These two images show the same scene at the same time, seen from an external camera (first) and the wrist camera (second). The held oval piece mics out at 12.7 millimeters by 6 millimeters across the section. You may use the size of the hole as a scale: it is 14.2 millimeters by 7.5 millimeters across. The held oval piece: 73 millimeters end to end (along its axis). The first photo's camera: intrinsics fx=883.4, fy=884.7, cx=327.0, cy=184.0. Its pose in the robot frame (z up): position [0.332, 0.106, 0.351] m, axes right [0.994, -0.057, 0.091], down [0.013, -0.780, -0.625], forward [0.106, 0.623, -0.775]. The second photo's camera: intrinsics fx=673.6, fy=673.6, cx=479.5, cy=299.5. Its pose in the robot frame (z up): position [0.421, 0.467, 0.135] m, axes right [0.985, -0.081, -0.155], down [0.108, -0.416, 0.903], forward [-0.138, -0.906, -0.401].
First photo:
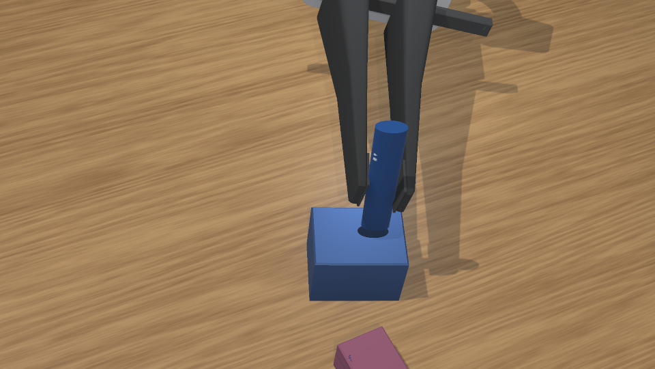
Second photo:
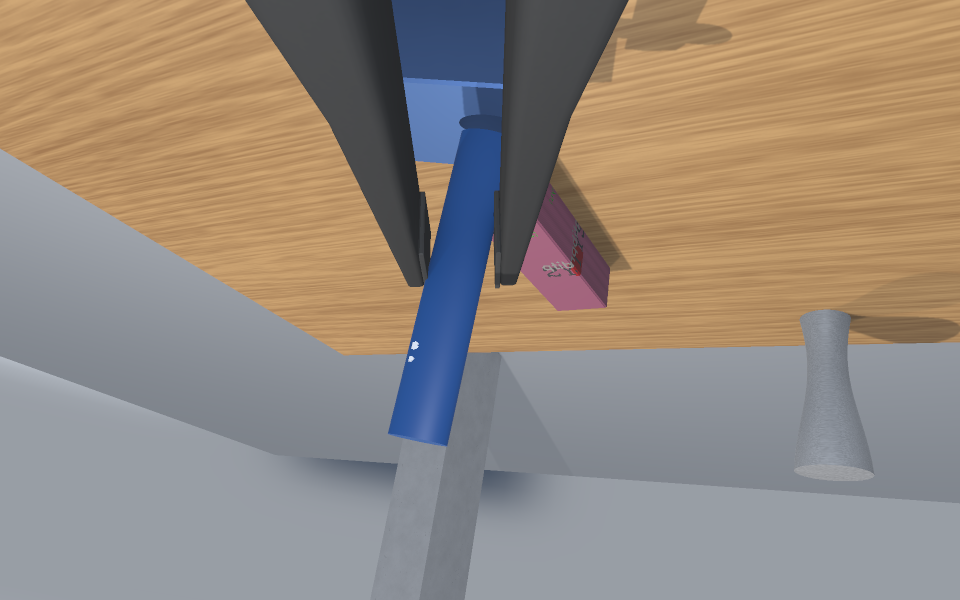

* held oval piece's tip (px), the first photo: [375, 225]
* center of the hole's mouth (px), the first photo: [373, 231]
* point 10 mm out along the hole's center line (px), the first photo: [375, 217]
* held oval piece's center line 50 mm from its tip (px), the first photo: [385, 161]
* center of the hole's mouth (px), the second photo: [487, 125]
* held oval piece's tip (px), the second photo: [487, 136]
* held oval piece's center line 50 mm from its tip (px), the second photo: [441, 334]
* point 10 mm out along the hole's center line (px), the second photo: [481, 158]
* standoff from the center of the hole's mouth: 4 mm
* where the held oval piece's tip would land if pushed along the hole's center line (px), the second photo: [489, 123]
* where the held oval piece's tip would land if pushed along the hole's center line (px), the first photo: [374, 230]
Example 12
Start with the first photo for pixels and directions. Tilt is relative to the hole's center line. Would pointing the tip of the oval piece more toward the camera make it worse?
No
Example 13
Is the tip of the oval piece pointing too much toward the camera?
No
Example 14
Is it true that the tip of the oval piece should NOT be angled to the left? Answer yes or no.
no
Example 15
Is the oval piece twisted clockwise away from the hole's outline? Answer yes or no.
Yes
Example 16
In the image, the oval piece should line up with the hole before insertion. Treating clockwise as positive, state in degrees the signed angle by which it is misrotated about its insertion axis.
+4°
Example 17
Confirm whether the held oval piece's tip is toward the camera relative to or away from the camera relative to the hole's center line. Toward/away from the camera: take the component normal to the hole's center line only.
away
